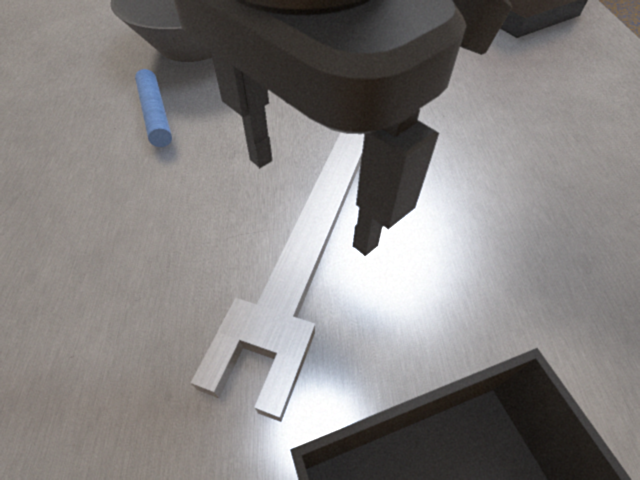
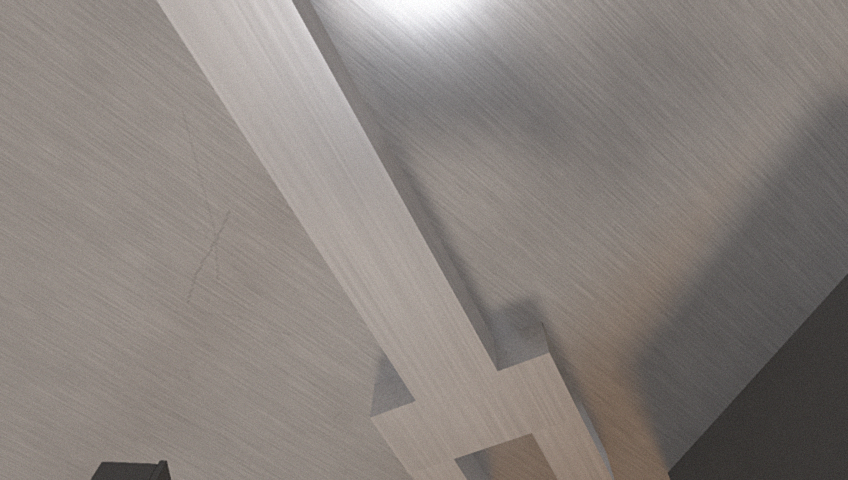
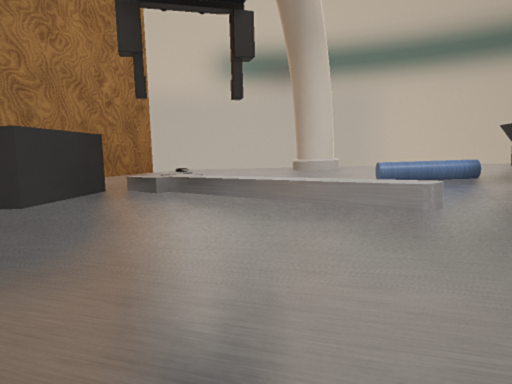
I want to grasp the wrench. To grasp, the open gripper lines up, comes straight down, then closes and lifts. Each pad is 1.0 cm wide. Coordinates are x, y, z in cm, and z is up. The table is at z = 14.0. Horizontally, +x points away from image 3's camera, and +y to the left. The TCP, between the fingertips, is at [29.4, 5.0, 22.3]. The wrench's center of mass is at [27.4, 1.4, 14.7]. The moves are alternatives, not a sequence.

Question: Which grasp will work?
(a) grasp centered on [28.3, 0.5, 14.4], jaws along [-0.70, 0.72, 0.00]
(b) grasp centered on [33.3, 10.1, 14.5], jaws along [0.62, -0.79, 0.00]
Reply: (a)

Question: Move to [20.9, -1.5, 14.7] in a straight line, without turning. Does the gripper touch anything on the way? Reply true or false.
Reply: true

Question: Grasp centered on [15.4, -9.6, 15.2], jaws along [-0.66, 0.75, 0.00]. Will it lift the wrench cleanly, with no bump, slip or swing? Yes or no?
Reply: No

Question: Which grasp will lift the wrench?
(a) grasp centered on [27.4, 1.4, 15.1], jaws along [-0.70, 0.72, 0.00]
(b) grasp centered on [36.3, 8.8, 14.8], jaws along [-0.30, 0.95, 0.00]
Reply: (a)

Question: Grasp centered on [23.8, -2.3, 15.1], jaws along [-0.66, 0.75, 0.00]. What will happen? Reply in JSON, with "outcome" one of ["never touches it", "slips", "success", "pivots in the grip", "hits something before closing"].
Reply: {"outcome": "pivots in the grip"}

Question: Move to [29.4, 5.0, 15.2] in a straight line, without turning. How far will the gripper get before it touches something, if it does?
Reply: All the way

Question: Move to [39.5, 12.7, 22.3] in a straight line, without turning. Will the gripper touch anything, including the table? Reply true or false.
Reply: false

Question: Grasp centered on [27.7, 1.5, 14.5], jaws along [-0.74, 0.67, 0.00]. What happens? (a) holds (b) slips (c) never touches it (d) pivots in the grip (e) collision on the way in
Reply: a

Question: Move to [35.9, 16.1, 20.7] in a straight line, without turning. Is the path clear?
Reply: Yes
